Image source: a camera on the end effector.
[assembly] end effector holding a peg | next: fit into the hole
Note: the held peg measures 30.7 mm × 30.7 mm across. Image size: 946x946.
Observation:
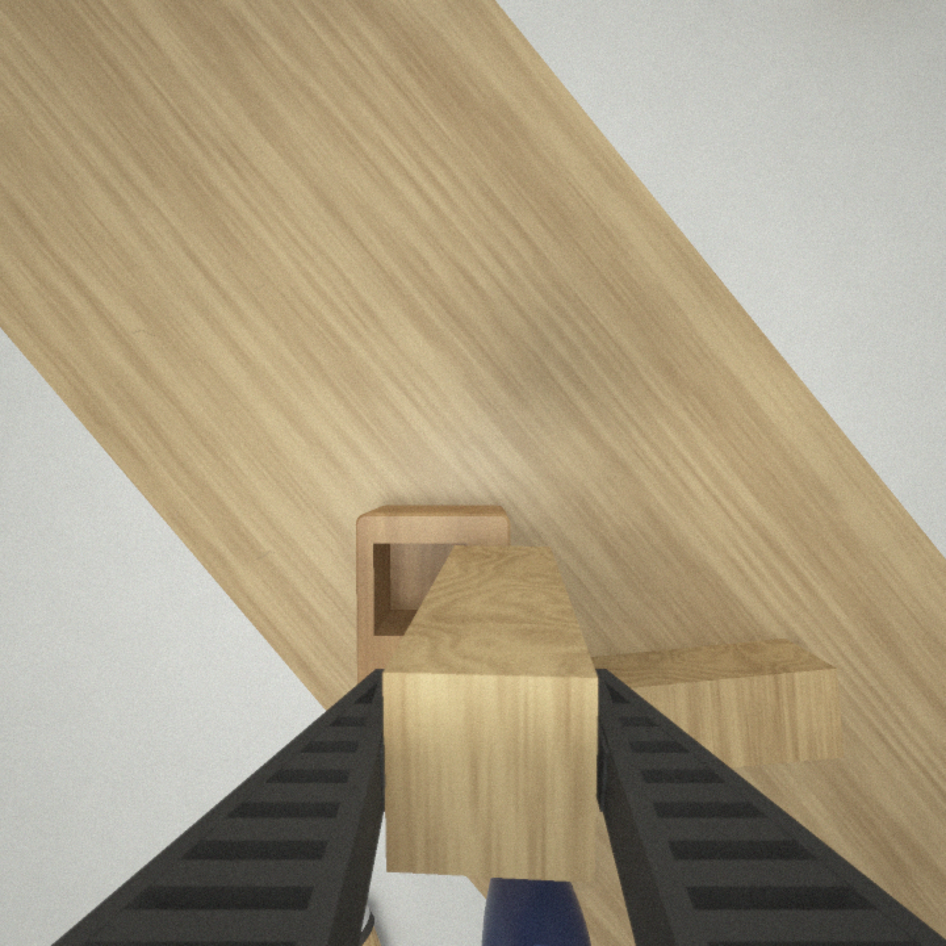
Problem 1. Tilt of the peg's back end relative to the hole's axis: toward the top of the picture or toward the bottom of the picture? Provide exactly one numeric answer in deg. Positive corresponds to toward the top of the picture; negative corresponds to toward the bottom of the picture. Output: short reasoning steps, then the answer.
Tip at [502, 592]
50 mm back along its center line: [497, 654]
If it were straight, that would be at [509, 646]
The difference has a component of 8.3 px toward the bottom of the picture
At about 4.31 px/mm, that's 8.3 / 4.31 = 1.9 mm
Its back end leans asin(1.9 / 50) = 2° that way, so its tip points toward the top of the picture
Answer: -2
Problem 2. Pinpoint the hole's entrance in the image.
[420, 589]
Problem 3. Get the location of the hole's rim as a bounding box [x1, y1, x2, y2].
[373, 543, 467, 636]
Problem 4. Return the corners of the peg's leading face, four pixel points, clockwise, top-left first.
[454, 545], [550, 546], [549, 640], [455, 638]
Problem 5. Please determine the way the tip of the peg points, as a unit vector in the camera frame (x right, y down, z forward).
[0.06, -0.08, 0.99]
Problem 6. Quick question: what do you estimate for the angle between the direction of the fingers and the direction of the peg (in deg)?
12
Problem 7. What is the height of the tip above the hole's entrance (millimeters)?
4.0
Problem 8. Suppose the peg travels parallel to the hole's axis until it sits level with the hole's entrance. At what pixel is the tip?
[501, 589]
